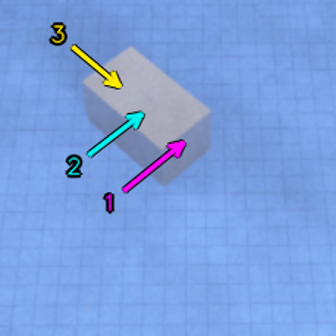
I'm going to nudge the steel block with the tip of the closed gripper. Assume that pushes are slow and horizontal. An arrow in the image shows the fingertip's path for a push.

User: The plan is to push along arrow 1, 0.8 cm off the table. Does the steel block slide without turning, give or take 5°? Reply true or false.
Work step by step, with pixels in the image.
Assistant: The push goes from [125, 189] to [182, 143].
In the image, it goes mostly right.
The center of mass is at [147, 115]. Projected to the push's height, it's at [148, 128].
The push's line passes below the center of mass.
Pushing right, below the center of mass, turns it counterclockwise.
Answer: false
